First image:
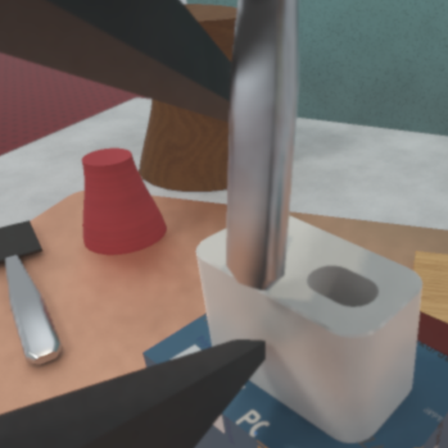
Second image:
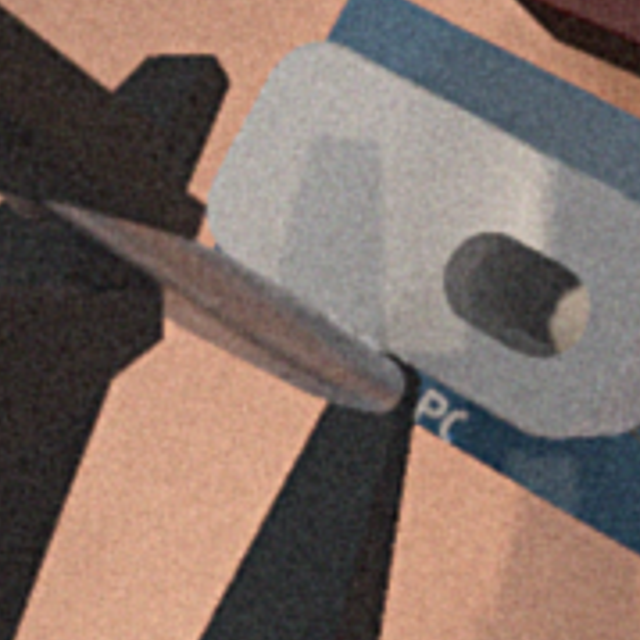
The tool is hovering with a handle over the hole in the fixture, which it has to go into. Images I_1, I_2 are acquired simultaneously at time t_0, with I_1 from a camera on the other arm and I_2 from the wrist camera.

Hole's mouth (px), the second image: (515, 294)
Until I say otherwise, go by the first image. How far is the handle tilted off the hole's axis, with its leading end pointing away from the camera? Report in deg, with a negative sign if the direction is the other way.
-6
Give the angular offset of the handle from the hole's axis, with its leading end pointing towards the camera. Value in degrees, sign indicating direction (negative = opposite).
+6
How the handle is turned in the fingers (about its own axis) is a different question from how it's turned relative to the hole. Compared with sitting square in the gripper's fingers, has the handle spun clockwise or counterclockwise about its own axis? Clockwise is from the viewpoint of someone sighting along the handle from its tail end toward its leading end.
Clockwise
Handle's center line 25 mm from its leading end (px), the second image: (298, 347)
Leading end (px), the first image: (254, 283)
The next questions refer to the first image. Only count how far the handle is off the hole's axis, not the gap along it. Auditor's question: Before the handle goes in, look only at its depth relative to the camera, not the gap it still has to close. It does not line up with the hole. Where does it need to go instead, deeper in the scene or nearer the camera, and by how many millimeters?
Deeper in the scene, 5.7 mm
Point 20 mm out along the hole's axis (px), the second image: (471, 281)
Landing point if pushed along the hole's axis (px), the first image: (257, 305)
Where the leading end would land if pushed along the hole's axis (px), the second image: (374, 383)
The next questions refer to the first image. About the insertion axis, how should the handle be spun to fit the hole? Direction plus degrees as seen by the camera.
CW 15°
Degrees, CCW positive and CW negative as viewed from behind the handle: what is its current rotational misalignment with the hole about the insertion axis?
15°
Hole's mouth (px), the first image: (342, 285)
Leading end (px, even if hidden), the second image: (356, 382)
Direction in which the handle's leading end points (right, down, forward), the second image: [0.14, 0.26, 0.95]
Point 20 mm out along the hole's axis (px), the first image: (342, 217)
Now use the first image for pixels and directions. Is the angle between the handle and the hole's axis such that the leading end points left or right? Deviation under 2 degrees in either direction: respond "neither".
Left
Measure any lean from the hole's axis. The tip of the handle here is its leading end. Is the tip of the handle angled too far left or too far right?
Too far left
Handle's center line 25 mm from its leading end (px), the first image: (259, 182)
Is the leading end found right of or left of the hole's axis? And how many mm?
21.1 mm left
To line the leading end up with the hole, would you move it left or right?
Right
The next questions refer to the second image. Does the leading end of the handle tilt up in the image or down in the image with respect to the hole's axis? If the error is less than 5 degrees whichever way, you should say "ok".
Down
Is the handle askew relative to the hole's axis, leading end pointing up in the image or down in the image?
Down
